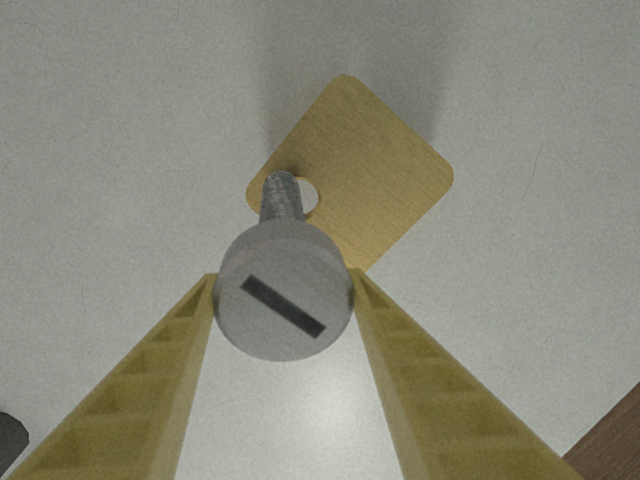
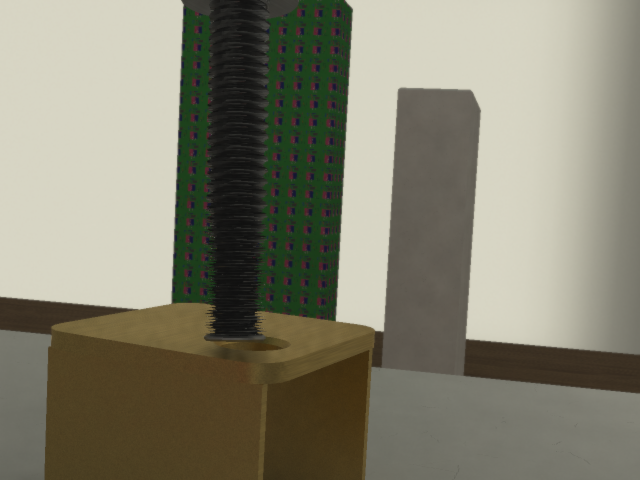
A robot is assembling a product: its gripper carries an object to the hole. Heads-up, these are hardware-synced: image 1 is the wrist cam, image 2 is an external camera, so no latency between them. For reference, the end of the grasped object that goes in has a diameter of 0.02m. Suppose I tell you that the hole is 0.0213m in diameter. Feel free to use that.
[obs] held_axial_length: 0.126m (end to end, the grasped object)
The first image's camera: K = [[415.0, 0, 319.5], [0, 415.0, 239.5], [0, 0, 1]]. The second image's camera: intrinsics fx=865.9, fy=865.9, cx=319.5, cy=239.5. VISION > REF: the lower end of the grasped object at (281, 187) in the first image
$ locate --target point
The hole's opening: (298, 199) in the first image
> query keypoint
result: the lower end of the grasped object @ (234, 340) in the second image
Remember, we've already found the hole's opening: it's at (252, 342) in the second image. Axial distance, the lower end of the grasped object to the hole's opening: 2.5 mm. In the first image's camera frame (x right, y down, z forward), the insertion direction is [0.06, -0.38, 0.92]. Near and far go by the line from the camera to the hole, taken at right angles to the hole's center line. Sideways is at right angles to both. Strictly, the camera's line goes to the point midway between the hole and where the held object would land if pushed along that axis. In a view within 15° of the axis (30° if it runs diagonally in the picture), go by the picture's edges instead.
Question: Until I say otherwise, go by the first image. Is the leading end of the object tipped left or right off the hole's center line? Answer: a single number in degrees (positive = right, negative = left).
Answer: -8
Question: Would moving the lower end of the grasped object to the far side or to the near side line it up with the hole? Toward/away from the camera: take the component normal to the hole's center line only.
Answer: far side
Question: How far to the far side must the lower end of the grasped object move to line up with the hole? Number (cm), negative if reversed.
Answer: 0.23
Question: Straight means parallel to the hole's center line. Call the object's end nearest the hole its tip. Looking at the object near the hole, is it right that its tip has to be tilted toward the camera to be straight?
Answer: Yes
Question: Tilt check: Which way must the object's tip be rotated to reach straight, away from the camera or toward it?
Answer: The tip must be rotated 4° toward the camera.
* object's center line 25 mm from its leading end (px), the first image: (281, 200)
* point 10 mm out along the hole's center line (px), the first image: (296, 204)
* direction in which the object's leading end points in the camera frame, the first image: [-0.09, -0.37, 0.93]
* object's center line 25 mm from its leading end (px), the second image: (235, 260)
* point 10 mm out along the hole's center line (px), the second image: (253, 312)
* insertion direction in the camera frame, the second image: [-0.05, 1.00, 0.07]
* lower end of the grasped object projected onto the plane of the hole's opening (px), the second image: (234, 348)
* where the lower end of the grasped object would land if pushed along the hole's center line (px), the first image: (281, 186)
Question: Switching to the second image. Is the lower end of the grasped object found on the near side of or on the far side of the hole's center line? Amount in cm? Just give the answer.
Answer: 1.02 cm to the near side
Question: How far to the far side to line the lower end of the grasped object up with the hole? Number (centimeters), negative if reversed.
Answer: 1.02
